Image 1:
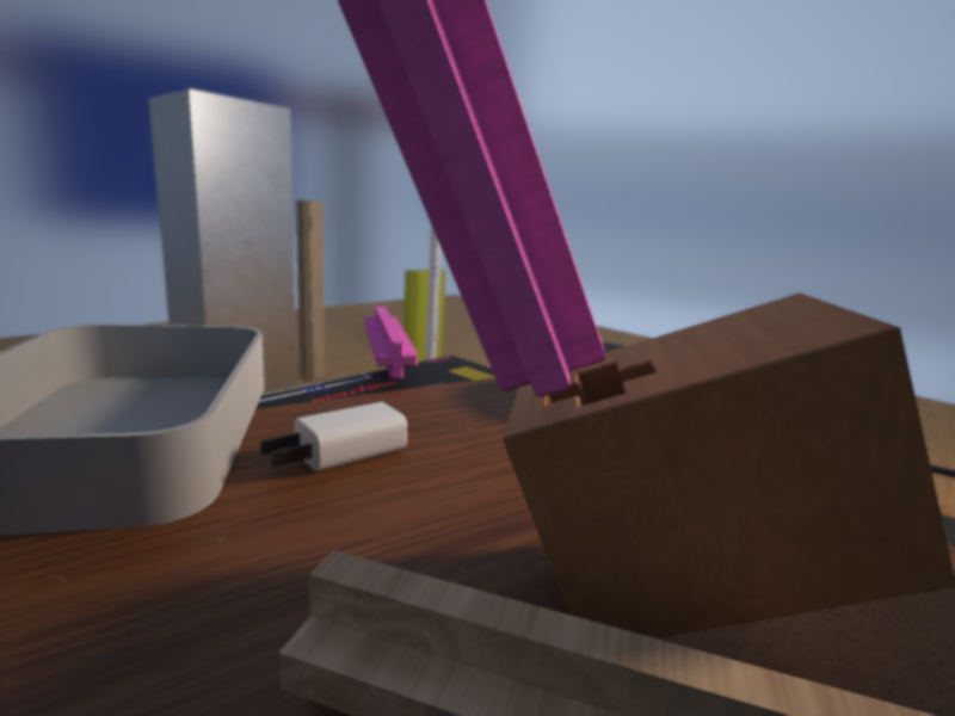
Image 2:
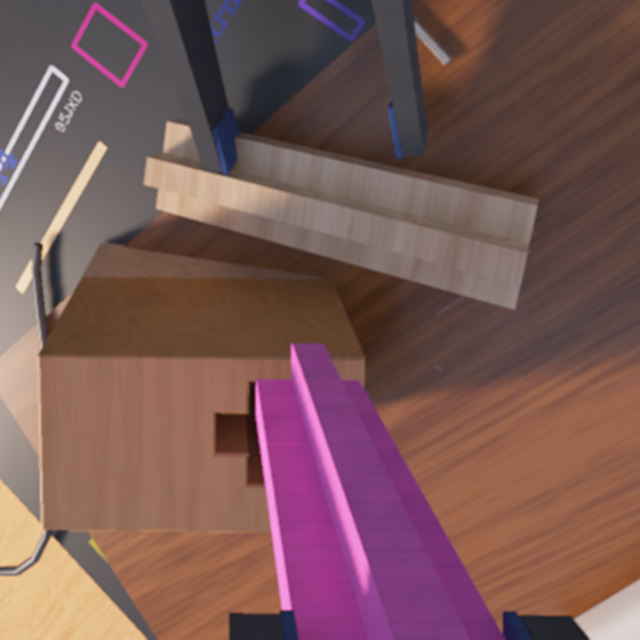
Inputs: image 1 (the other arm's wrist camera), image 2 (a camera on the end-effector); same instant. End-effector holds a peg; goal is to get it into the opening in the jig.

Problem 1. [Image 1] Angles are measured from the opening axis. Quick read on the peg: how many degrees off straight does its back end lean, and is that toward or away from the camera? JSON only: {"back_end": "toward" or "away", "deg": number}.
{"back_end": "toward", "deg": 7.8}
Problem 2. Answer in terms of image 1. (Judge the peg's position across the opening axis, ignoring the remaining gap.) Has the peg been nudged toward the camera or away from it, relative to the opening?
Toward it
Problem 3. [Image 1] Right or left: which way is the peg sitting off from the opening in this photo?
left
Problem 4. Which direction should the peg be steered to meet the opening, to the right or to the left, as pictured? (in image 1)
It should be steered to the right.
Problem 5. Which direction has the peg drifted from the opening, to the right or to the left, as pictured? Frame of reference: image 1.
It has drifted to the left.
